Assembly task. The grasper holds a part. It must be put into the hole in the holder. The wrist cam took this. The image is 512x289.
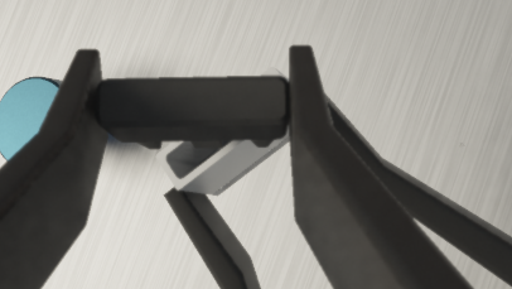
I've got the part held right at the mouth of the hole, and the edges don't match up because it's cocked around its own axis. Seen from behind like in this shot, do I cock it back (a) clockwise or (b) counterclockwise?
b
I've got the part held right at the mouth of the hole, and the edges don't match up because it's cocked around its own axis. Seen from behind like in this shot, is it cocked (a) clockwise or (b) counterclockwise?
a
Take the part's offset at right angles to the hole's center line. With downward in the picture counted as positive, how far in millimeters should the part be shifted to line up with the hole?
-3.0 mm
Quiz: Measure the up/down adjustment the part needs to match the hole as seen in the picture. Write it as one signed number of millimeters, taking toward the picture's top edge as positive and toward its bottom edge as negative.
+3.0 mm
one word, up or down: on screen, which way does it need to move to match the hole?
up
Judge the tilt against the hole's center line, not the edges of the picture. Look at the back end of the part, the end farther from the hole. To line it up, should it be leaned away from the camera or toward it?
Away
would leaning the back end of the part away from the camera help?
yes
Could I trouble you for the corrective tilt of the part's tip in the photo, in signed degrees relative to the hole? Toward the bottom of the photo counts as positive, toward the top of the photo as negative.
-6°
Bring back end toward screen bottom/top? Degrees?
Toward screen bottom, 6°
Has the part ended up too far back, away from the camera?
Yes
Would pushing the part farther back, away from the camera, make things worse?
Yes
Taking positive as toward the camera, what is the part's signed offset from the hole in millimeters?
-2.0 mm
